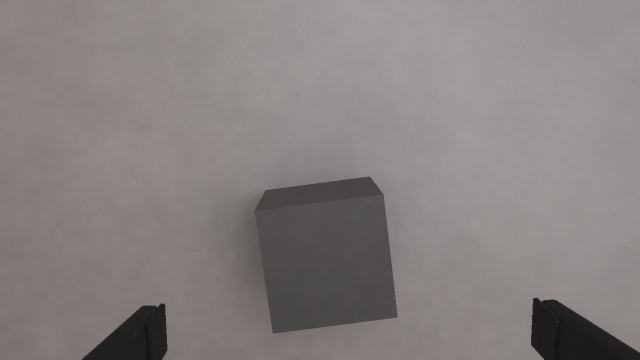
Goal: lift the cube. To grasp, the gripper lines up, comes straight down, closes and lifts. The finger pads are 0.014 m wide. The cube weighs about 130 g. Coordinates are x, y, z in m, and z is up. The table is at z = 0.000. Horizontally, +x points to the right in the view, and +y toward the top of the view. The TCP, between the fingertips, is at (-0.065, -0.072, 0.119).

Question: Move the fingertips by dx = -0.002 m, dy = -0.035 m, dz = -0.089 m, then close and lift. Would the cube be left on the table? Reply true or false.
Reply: true

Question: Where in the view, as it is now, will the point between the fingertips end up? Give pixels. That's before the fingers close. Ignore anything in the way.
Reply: (332, 318)

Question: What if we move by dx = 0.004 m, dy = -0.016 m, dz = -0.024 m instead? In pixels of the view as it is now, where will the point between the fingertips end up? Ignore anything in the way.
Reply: (356, 340)

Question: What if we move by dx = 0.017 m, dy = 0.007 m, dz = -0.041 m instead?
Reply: (390, 258)

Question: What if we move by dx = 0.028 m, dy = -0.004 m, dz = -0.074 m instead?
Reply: (403, 260)
